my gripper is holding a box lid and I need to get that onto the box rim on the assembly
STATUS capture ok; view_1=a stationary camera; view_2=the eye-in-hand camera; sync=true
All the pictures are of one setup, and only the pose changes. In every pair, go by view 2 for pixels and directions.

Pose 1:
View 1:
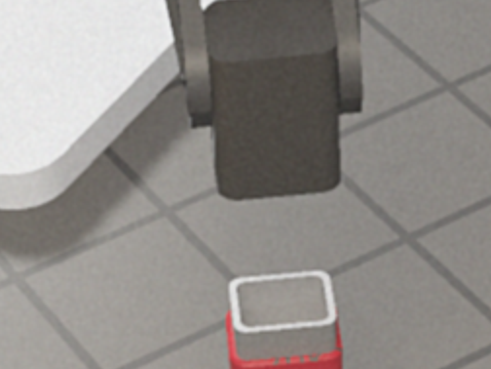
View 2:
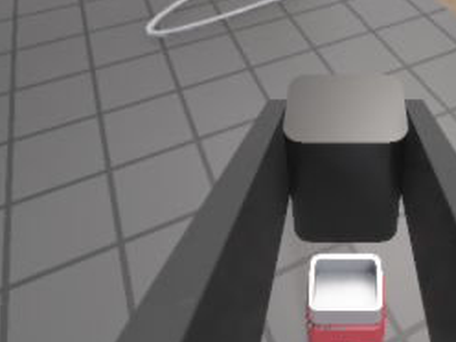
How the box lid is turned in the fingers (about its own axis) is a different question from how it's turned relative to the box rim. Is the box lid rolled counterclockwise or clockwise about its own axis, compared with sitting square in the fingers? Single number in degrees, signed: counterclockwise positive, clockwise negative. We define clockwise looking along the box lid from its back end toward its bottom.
0
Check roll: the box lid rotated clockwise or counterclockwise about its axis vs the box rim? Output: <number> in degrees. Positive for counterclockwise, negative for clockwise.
0
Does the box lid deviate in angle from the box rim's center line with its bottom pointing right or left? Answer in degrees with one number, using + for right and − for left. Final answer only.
0
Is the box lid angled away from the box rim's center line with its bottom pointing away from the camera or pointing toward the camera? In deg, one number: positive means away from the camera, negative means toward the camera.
0
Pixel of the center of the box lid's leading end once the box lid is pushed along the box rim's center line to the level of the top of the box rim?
(345, 281)

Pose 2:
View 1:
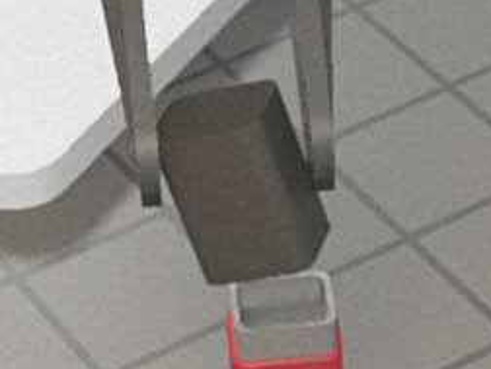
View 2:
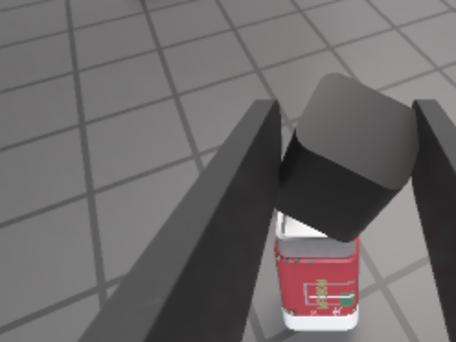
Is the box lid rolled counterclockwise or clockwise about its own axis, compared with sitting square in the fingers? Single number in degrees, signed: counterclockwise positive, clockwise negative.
-21
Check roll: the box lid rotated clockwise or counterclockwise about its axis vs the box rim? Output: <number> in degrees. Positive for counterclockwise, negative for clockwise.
-19
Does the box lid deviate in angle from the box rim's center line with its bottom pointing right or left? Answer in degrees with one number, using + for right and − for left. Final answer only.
-14
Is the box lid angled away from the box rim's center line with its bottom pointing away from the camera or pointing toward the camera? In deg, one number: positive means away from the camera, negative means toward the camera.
16
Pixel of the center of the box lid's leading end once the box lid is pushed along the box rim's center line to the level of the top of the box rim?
(324, 217)
